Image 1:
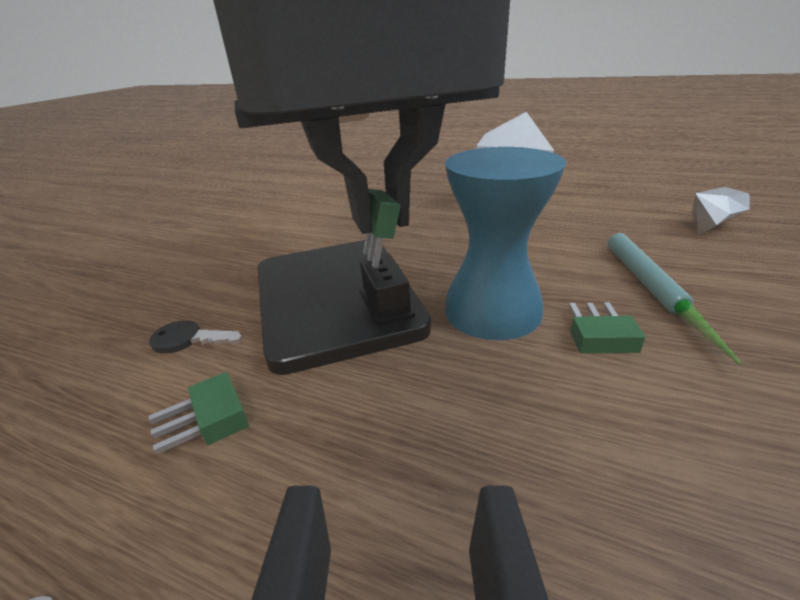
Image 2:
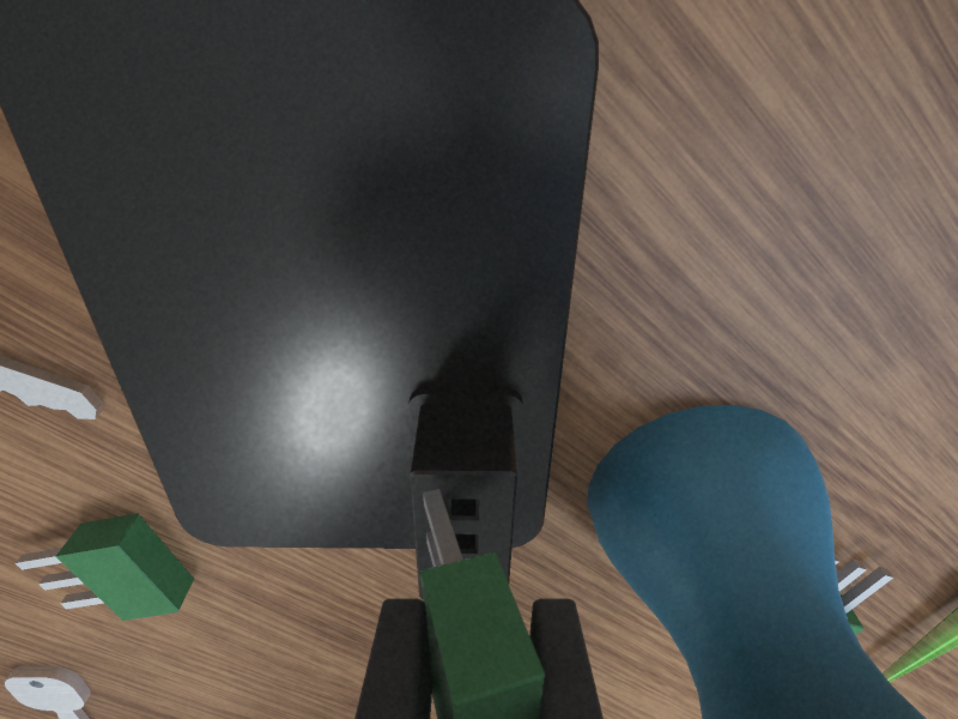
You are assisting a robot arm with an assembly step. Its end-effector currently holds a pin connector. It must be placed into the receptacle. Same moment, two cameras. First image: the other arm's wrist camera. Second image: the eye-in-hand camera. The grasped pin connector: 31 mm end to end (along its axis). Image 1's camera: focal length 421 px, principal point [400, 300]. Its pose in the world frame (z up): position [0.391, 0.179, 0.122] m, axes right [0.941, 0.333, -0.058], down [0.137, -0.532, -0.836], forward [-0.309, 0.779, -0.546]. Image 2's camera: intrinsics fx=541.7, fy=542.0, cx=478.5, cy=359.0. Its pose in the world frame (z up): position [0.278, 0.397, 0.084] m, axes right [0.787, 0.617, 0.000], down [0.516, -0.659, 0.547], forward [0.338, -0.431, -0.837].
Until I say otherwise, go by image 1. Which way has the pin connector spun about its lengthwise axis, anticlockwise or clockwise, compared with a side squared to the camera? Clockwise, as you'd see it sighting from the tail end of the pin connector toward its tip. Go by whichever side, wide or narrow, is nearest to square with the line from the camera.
anticlockwise
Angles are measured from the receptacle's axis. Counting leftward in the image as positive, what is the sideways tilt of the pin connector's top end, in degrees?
-16°
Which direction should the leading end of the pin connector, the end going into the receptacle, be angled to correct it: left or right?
right
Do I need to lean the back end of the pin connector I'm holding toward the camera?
Yes.
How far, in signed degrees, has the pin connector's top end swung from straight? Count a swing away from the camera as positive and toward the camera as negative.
+7°
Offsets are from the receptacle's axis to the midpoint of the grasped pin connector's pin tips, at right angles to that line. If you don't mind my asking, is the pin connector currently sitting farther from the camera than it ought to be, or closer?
farther
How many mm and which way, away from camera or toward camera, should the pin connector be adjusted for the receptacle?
4.7 mm toward the camera.
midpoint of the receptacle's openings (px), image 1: [383, 269]
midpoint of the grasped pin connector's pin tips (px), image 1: [370, 259]
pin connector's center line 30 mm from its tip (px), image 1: [382, 197]
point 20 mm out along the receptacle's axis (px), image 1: [379, 229]
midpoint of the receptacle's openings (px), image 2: [463, 543]
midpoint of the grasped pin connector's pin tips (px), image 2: [434, 536]
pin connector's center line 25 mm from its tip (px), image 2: [483, 702]
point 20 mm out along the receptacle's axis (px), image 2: [460, 671]
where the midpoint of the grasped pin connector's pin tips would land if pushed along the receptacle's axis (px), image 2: [435, 519]
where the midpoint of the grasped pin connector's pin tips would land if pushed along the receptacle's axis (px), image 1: [371, 265]
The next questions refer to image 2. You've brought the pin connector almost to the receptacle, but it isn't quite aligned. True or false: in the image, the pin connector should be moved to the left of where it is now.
False
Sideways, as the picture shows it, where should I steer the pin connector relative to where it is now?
Further right
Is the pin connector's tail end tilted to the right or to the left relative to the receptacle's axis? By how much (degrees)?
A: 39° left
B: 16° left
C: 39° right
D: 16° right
D
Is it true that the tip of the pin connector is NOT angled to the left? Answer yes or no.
no
